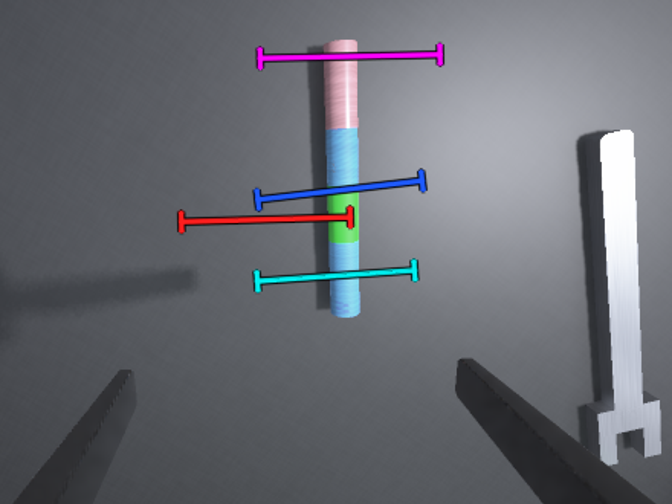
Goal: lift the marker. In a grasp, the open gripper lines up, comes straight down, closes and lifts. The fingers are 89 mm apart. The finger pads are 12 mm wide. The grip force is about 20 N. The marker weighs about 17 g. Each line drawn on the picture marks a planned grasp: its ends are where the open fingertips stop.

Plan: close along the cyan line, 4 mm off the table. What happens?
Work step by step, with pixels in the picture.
Open fingertips: (257, 281) and (414, 270)
Way in: clear.
The fingers overlap it by 12 mm from their tips.
Width at the pads: 15 mm
Once gripped, the pads press on it head-on.
Weight: about 17 g
Center of mass: (342, 187), 50 mm horizontally from the middle of where it's gripped
The pads can hold that.
Answer: It's held firmly, and lifts cleanly.
